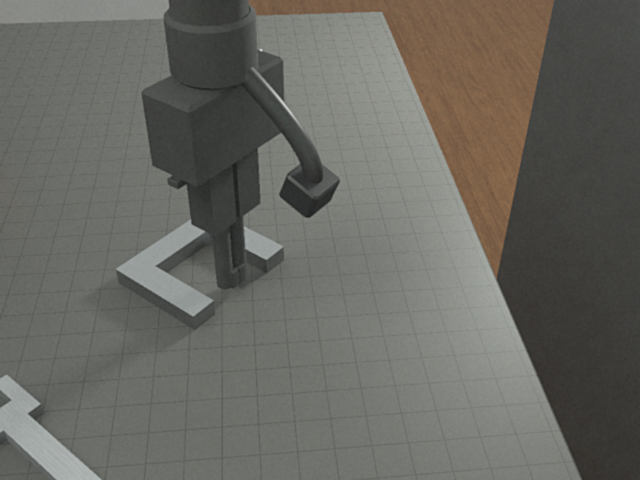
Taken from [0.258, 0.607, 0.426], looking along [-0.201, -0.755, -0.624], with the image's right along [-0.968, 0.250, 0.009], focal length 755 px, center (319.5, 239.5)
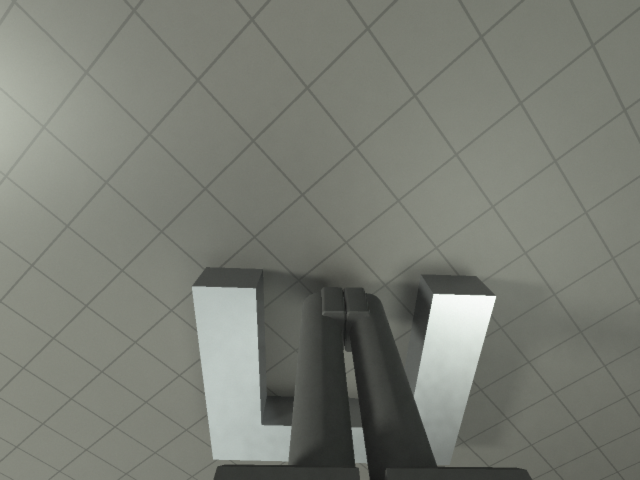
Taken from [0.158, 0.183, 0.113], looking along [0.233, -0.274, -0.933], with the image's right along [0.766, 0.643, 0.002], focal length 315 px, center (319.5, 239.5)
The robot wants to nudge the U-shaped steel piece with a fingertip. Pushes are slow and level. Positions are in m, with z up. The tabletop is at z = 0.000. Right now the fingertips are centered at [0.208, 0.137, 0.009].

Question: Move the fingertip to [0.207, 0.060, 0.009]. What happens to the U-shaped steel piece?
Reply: It slides, and turns counterclockwise by about 35° (seen from above).
